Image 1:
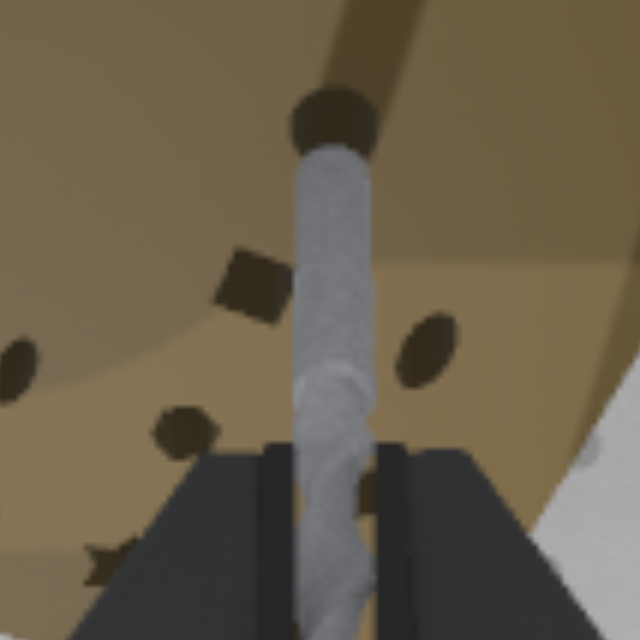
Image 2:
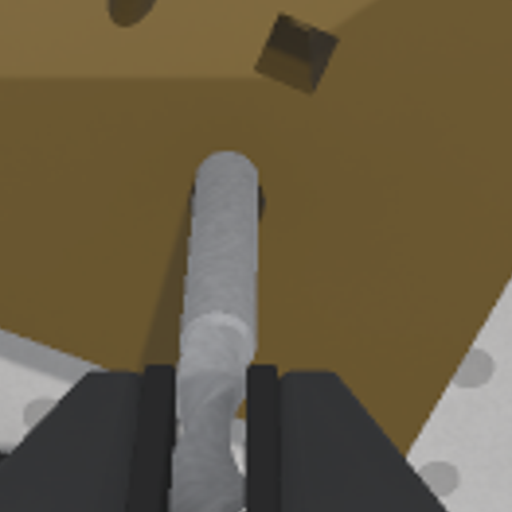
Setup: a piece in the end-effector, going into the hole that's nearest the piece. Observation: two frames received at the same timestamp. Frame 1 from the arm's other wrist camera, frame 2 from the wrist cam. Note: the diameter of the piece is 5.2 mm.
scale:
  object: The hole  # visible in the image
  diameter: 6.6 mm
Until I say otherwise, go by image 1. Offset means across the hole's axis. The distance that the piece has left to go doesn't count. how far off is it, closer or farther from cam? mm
farther, 2.9 mm
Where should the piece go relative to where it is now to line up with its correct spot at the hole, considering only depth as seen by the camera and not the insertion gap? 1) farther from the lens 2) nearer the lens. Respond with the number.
2
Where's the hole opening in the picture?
(334, 128)
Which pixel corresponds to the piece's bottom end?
(332, 174)
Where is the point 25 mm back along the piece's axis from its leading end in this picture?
(333, 361)
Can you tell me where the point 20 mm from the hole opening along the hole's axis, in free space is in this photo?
(335, 269)
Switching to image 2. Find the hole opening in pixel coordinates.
(226, 203)
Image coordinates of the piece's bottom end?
(227, 178)
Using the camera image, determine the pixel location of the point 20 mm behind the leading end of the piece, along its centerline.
(221, 286)
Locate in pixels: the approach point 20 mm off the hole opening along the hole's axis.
(220, 311)
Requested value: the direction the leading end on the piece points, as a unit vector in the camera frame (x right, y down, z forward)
[0.00, -0.55, 0.83]
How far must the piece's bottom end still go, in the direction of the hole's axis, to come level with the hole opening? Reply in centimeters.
0.15 cm
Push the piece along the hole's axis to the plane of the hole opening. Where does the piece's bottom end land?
(228, 171)
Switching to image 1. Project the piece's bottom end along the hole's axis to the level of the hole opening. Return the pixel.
(332, 164)
